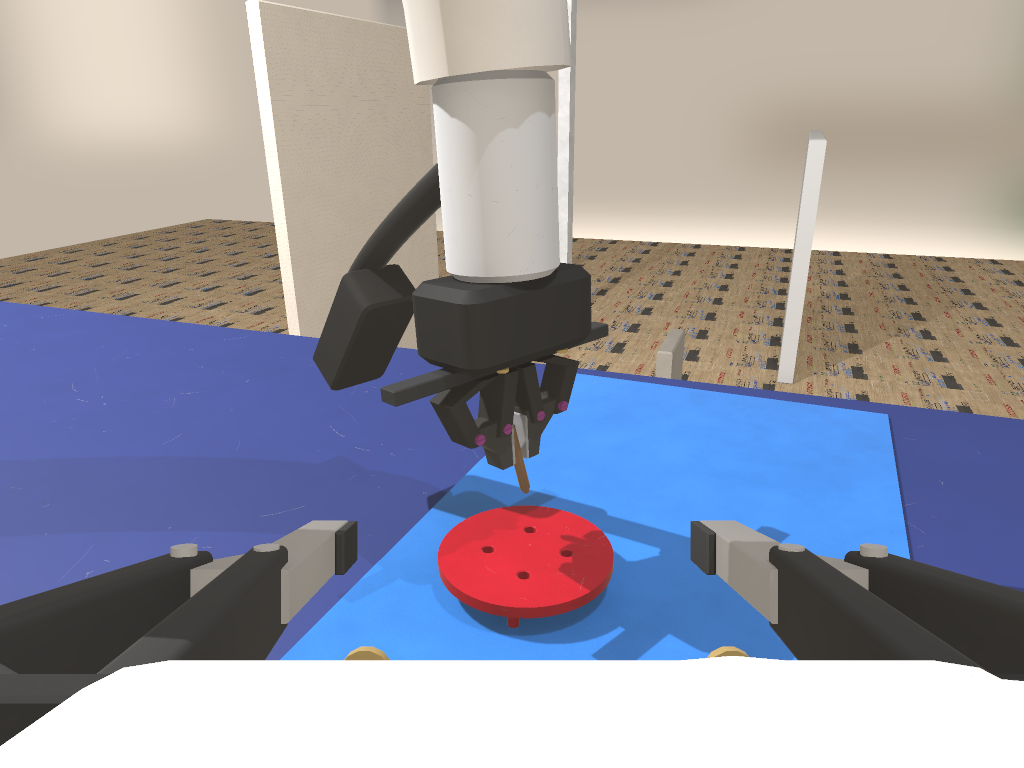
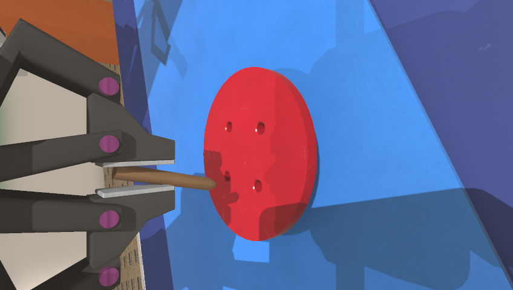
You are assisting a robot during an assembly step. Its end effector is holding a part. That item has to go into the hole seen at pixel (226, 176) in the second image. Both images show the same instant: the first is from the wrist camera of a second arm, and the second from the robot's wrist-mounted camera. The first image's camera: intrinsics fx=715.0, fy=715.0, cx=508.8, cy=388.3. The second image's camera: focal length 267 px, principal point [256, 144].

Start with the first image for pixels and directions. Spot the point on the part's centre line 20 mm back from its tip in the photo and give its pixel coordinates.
[517, 455]
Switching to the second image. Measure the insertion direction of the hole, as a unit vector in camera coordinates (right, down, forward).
[0.79, 0.00, 0.62]
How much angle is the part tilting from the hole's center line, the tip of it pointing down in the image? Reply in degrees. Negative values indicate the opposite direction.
12
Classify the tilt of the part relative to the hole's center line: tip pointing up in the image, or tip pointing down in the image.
down
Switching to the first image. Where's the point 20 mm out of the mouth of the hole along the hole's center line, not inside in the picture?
[567, 513]
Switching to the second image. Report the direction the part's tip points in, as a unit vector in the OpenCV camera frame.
[0.73, 0.21, 0.65]
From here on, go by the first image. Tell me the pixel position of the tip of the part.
[526, 491]
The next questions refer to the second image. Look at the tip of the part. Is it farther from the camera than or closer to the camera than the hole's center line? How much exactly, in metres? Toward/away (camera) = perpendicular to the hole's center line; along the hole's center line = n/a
closer, 0.0244 m
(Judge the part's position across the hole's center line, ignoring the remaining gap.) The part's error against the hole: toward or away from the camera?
Toward
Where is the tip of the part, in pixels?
[213, 184]
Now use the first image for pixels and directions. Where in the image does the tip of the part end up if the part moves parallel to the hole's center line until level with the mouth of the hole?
[526, 531]
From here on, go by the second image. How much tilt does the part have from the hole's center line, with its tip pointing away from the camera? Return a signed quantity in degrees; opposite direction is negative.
6
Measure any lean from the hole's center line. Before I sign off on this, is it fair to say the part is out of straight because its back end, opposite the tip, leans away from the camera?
No
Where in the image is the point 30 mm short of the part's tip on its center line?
[132, 173]
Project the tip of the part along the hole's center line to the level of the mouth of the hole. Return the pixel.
[257, 180]
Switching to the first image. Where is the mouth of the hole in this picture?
[566, 552]
